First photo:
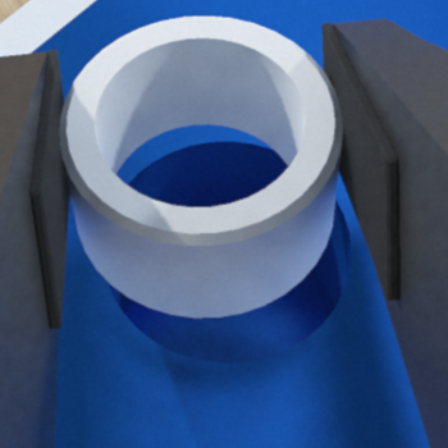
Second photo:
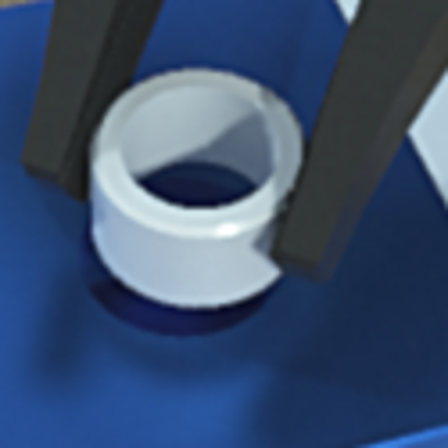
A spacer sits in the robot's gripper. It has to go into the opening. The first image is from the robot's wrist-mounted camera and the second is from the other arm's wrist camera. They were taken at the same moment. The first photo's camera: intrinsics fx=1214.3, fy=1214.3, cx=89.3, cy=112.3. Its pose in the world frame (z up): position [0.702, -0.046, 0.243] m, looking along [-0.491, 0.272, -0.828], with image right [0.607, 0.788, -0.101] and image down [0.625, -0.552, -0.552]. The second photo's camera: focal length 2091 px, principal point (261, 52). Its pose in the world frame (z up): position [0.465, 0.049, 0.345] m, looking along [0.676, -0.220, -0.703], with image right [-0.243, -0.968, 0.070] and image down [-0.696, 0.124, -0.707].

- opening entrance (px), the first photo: (225, 245)
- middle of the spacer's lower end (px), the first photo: (203, 201)
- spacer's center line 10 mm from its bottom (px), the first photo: (200, 151)
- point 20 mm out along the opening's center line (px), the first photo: (223, 157)
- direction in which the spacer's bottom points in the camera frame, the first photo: [0.10, 0.59, 0.80]
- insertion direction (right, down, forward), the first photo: [0.10, 0.55, 0.83]
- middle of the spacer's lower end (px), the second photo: (196, 220)
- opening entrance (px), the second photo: (180, 254)
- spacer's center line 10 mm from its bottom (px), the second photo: (198, 174)
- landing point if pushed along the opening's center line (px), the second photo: (193, 264)
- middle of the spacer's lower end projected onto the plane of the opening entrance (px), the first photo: (205, 240)

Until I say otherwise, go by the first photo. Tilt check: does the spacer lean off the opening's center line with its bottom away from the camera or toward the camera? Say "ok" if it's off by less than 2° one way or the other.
toward

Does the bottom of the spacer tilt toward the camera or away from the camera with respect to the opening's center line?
toward

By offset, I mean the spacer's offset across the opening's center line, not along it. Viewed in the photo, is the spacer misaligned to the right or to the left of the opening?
Left

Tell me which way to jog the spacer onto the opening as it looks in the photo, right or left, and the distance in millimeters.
Right, 2.4 millimeters

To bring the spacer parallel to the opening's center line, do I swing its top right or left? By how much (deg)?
0°

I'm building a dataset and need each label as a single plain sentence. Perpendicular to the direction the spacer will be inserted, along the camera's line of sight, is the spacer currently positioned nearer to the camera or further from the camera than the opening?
It is positioned further from the camera.

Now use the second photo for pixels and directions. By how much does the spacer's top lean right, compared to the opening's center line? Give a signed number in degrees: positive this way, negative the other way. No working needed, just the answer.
-1
